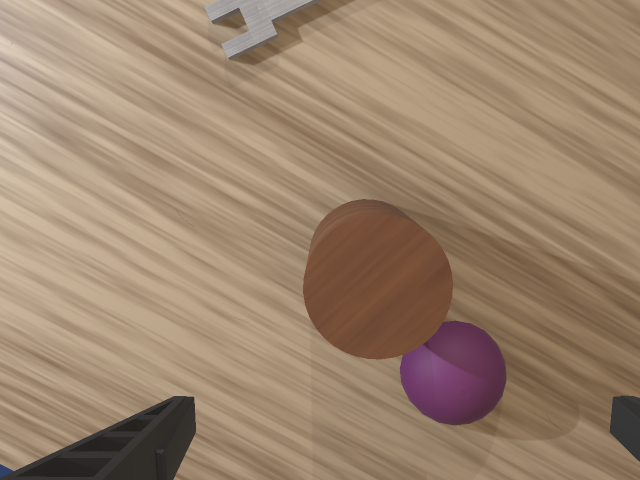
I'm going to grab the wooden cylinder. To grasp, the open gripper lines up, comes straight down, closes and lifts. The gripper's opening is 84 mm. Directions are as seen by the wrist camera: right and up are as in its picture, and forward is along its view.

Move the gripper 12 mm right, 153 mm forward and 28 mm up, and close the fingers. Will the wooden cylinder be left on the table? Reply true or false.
false

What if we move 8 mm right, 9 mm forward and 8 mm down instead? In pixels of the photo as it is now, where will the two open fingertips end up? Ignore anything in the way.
(240, 437) and (622, 438)

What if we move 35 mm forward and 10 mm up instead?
(227, 333) and (536, 333)

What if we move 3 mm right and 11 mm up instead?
(209, 357) and (623, 357)

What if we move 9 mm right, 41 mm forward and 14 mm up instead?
(263, 316) and (559, 315)

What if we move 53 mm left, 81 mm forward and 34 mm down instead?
(103, 432) and (334, 432)

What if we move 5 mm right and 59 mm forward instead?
(254, 350) and (518, 350)
